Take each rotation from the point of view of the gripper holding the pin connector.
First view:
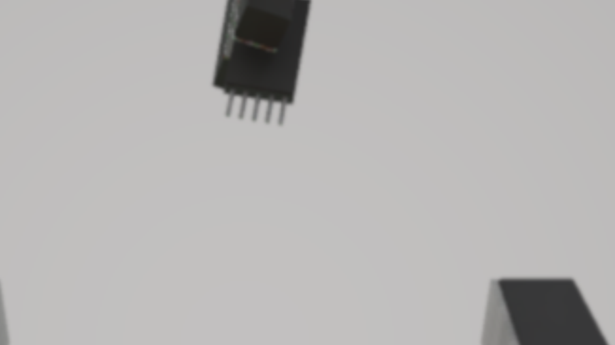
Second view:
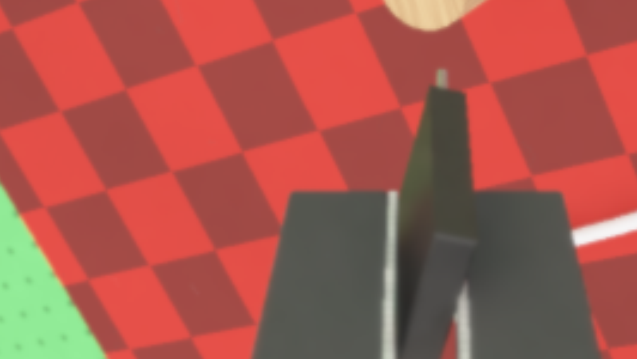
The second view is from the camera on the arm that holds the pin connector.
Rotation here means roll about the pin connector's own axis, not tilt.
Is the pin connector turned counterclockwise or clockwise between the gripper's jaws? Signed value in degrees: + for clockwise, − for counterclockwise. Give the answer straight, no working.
14
